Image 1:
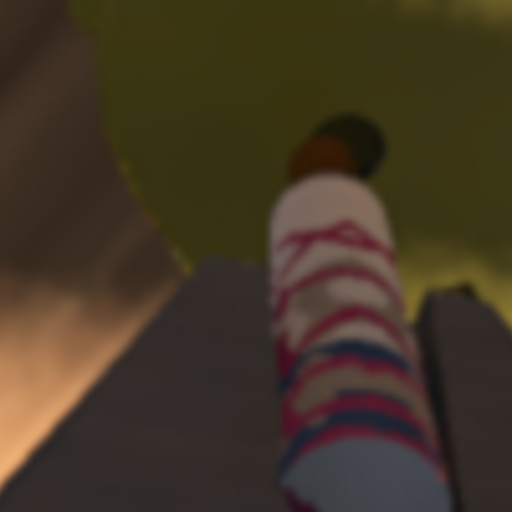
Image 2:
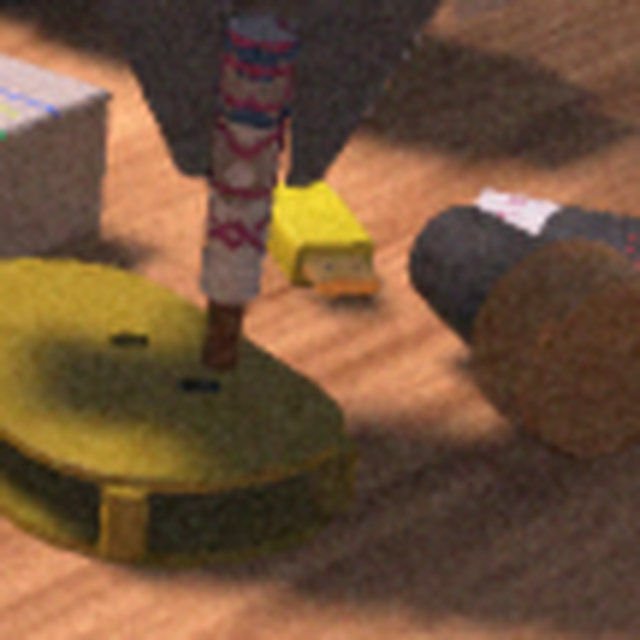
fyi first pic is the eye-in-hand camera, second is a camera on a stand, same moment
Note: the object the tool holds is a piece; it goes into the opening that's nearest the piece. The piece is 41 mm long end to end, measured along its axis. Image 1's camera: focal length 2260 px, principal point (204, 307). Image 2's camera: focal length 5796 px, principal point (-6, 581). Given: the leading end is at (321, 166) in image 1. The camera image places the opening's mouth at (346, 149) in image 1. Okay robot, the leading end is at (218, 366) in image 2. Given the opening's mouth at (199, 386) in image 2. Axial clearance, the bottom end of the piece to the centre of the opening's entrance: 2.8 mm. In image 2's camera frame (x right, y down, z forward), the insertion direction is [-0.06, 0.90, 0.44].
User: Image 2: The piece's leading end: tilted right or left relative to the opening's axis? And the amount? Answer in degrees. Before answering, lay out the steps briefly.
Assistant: Leading end at (218, 366)
30 mm back along its center line: (252, 121)
If it were straight, that would be at (240, 118)
The difference has a component of 12.0 px right
At about 9.1 px/mm, that's 12.0 / 9.1 = 1.3 mm
Its rear end leans asin(1.3 / 30) = 2° that way, so its leading end points left
Final answer: left, 2°
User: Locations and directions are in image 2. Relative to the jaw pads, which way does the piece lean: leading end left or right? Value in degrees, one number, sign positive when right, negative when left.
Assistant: -5
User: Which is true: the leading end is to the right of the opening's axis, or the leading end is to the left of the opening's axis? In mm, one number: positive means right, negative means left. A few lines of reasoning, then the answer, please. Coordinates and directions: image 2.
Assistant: Leading end at (218, 366), opening at (199, 386)
Gap along the axis ≈ 2.8 mm
Pushed straight in, it lands at (216, 388)
Its miss has a component of 16.8 px right
Scale that way ≈ 8.9 px/mm
Offset = 16.8 / 8.9 = 1.9 mm
Final answer: +1.9
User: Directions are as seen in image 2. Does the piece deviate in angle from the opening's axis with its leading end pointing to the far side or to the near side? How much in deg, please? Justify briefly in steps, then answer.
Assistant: Leading end at (218, 366)
30 mm back along its center line: (252, 121)
If it were straight, that would be at (240, 118)
The difference has a component of 0.9 px to the near side
At about 3.26 px/mm, that's 0.9 / 3.26 = 0.3 mm
Its rear end leans asin(0.3 / 30) = 1° that way, so its leading end points to the far side
Final answer: far side, 1°
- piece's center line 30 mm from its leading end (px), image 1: (348, 399)
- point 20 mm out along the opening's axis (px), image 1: (381, 292)
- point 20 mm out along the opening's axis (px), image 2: (213, 223)
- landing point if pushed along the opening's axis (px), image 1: (317, 148)
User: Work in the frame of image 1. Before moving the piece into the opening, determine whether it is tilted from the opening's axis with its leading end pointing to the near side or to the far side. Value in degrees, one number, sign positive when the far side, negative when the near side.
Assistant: +1
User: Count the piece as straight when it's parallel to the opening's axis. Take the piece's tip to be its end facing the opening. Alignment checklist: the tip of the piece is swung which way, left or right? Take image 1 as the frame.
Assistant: right
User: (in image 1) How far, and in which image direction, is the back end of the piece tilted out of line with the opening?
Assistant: 2° to the left
